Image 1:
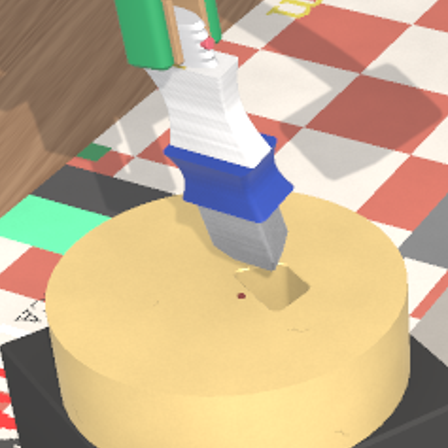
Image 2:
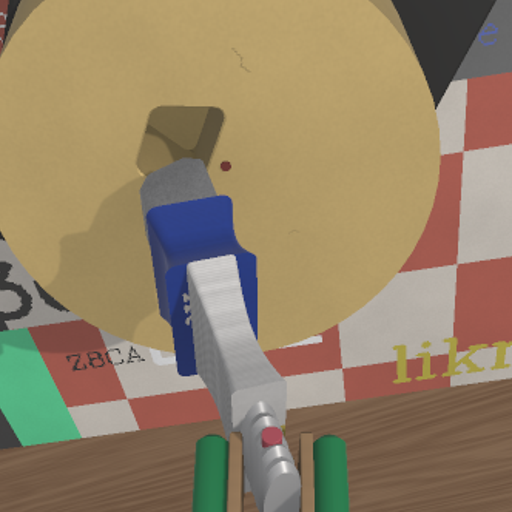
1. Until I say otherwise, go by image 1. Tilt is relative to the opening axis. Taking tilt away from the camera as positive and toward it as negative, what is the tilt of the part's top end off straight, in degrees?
-7°

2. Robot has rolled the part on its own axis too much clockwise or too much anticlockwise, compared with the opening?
anticlockwise

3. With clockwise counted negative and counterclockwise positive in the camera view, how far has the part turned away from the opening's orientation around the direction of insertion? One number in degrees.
+21°

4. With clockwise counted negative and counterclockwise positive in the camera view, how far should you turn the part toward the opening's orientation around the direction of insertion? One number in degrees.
-21°

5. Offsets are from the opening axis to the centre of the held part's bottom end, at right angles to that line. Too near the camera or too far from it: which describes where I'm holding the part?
Too far from it.

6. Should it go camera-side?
Yes.

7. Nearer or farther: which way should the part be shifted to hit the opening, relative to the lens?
Nearer

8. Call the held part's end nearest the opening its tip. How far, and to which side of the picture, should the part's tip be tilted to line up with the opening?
12° to the left

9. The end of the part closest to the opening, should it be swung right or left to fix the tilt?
It should be swung left.

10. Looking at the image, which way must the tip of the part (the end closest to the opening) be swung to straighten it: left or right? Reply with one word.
left

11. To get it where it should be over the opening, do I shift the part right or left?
right

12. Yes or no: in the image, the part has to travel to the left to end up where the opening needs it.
No

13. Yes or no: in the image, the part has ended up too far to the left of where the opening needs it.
Yes
